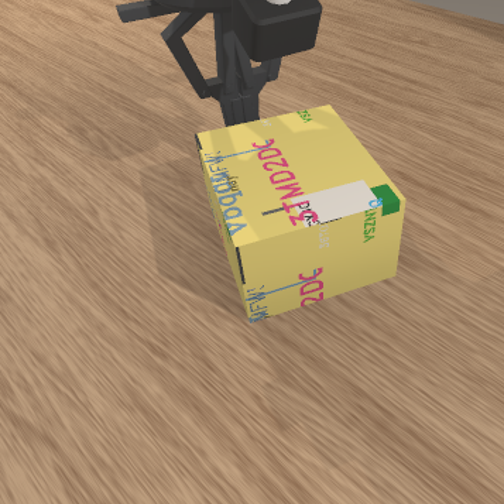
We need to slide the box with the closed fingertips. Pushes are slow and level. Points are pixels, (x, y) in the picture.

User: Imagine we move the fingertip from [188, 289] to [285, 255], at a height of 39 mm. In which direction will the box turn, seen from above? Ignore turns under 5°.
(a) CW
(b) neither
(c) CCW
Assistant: c
